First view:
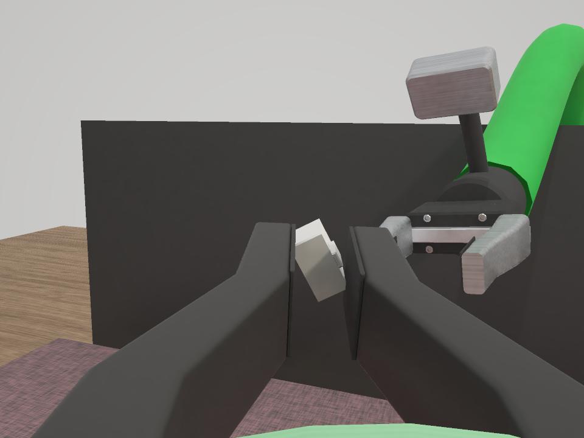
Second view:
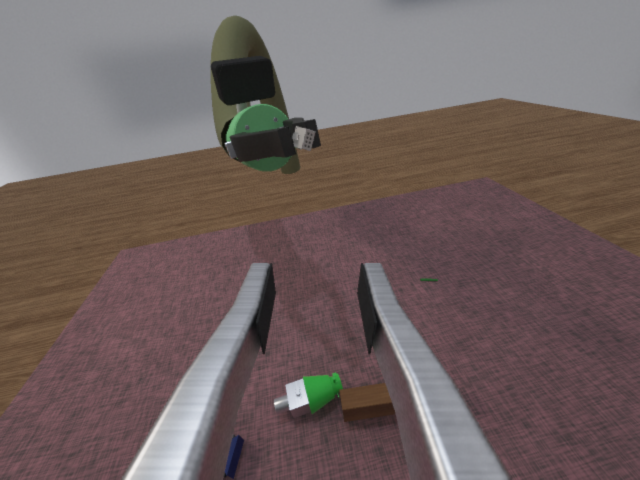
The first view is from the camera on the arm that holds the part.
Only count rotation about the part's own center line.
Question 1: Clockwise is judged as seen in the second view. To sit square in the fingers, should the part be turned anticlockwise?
Yes

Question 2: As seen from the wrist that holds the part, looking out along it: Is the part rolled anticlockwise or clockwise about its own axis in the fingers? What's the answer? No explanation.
Anticlockwise

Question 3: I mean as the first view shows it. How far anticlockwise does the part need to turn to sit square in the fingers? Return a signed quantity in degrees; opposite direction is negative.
-29

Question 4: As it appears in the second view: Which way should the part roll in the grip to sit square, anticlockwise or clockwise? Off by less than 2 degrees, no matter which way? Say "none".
Anticlockwise
